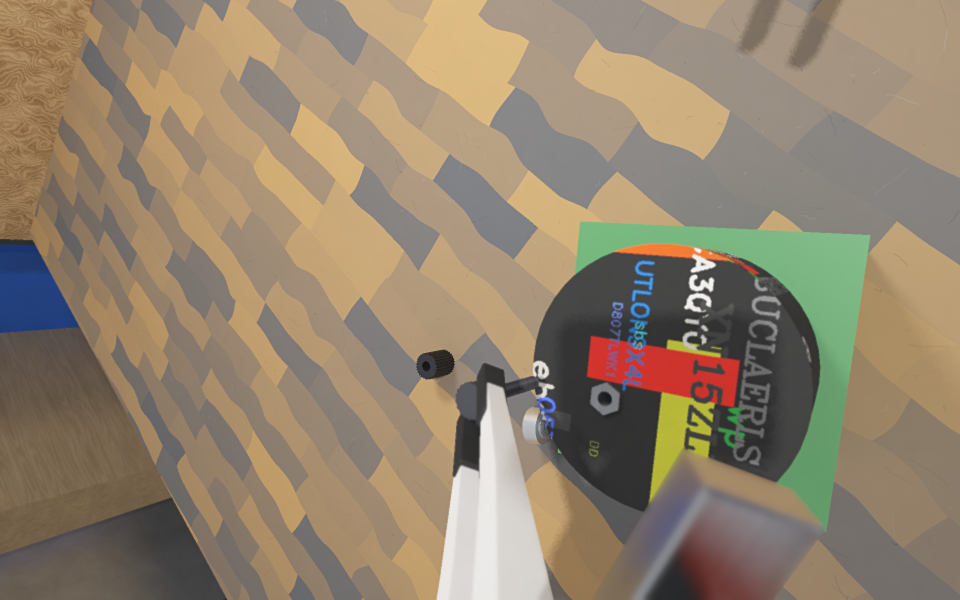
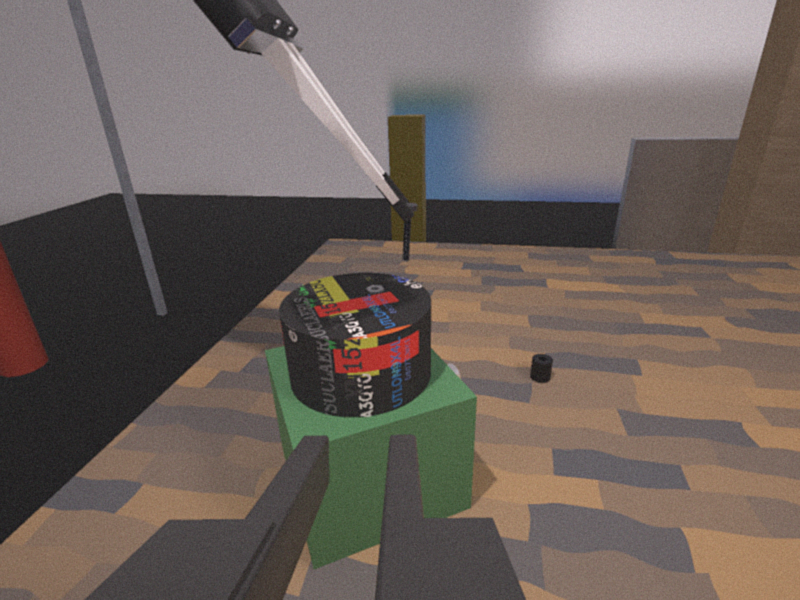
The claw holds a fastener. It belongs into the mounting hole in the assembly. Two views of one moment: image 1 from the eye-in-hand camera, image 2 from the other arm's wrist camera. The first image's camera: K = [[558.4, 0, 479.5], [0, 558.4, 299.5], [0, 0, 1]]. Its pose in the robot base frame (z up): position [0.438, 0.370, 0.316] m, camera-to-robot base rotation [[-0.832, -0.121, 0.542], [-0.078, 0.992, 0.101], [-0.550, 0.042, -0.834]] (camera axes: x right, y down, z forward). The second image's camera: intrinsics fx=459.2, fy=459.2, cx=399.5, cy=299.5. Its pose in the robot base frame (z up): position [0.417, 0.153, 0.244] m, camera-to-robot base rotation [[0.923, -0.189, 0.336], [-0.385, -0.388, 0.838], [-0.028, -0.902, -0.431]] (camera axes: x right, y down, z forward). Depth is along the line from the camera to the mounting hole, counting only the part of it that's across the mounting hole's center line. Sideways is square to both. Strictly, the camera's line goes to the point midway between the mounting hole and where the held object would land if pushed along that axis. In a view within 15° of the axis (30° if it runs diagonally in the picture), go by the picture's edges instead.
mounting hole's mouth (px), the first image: (604, 398)
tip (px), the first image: (533, 382)
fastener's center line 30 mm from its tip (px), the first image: (484, 397)
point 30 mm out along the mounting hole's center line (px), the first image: (571, 416)
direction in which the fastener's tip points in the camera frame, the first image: [0.61, -0.04, 0.79]
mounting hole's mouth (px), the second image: (375, 288)
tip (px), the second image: (405, 260)
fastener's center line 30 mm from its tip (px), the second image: (407, 216)
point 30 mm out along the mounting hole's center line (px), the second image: (372, 246)
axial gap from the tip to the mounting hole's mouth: 18.4 mm
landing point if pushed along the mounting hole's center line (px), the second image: (406, 285)
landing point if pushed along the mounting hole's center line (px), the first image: (555, 374)

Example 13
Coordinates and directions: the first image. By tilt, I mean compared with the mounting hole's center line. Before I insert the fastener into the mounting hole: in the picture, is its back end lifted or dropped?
Lifted

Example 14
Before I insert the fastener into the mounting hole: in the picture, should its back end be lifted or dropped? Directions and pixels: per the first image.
Dropped

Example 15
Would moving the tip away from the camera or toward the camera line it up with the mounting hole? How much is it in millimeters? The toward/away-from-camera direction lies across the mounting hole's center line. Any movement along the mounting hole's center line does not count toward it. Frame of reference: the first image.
toward, 14.8 mm

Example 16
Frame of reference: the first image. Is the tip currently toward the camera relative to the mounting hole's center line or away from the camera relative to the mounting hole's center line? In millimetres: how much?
away, 14.8 mm

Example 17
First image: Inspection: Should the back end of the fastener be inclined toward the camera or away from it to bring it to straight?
The back end should be inclined 4° toward the camera.

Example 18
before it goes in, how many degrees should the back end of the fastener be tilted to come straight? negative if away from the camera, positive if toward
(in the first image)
+4°

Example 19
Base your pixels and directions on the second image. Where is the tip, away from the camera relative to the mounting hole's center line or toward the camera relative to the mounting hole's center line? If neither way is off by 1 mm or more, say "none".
away

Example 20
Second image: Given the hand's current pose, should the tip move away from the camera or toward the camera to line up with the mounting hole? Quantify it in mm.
toward, 2.5 mm
